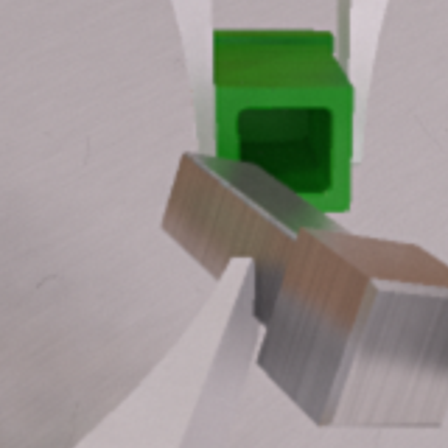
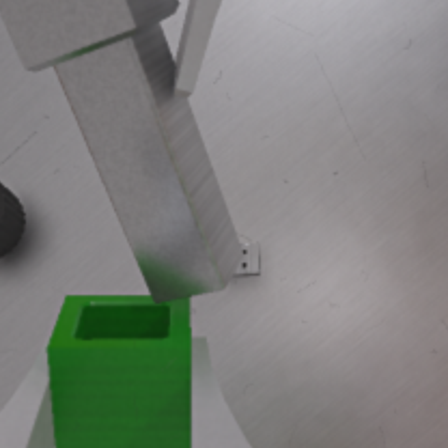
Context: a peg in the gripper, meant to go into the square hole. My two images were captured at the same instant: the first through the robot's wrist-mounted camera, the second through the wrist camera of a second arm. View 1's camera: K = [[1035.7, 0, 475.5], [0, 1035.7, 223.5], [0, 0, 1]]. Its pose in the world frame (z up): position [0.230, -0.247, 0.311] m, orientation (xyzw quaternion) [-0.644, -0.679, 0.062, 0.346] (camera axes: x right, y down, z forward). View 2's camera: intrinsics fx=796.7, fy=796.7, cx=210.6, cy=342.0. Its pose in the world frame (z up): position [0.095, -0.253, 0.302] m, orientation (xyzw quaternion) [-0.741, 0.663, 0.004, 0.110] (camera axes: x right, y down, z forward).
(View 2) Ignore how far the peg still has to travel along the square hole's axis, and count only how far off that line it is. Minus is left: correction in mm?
-14 mm
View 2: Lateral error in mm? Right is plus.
14 mm
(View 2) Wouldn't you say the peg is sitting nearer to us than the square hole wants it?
No
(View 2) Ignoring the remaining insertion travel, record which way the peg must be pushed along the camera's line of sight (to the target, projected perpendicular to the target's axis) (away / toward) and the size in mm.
Toward, 5 mm
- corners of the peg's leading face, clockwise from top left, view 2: (178, 270), (246, 255), (225, 290), (152, 305)
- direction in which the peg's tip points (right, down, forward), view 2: [0.34, 0.85, 0.41]
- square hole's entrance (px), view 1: (285, 153)
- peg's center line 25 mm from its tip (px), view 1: (276, 251)
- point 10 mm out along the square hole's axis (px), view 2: (121, 265)
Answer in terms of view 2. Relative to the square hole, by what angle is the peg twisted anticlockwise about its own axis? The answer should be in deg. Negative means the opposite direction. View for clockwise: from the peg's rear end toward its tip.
-19
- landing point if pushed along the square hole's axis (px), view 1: (207, 185)
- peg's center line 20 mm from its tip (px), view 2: (160, 177)
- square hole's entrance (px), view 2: (124, 319)
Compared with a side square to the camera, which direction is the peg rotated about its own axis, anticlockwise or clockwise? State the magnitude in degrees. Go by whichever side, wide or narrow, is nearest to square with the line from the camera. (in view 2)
clockwise, 26°
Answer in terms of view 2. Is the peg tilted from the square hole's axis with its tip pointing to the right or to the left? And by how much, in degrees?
right, 20°
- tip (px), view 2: (200, 279)
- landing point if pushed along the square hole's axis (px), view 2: (200, 306)
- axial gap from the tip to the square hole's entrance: 5 mm
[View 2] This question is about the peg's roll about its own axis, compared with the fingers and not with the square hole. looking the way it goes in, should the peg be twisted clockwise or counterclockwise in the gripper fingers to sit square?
counterclockwise
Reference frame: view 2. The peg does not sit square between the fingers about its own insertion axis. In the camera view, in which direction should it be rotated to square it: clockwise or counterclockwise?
Counterclockwise
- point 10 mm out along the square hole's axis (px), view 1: (293, 173)
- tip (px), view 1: (209, 196)
